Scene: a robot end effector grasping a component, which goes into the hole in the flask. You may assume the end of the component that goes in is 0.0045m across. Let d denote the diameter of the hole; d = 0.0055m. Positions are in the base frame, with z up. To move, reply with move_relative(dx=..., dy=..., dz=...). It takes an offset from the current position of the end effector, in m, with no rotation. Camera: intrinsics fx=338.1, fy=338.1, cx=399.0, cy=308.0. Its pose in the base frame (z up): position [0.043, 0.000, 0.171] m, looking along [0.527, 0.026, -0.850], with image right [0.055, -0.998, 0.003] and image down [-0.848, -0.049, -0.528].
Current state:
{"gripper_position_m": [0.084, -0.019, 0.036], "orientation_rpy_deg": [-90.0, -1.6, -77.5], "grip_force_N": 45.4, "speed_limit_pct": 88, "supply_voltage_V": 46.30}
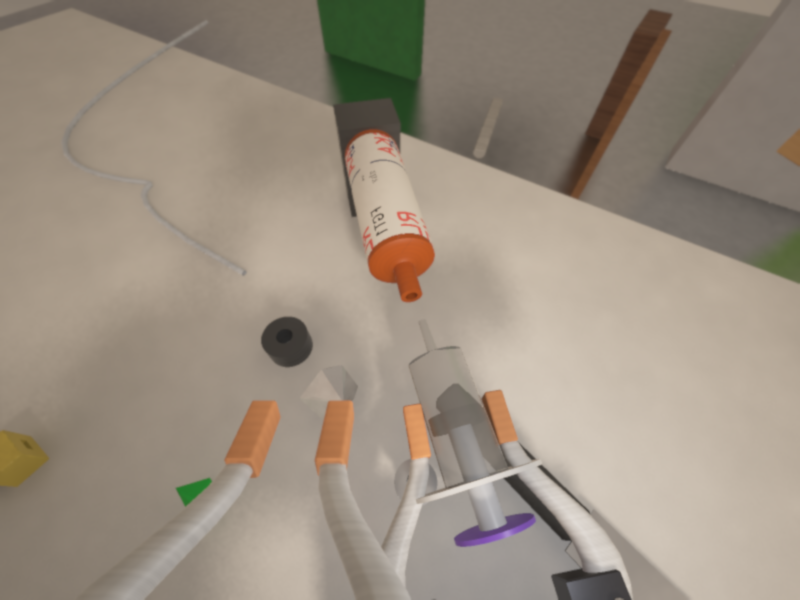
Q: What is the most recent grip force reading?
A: 45.4 N
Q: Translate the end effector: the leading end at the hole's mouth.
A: move_relative(dx=0.009, dy=0.005, dz=0.006)
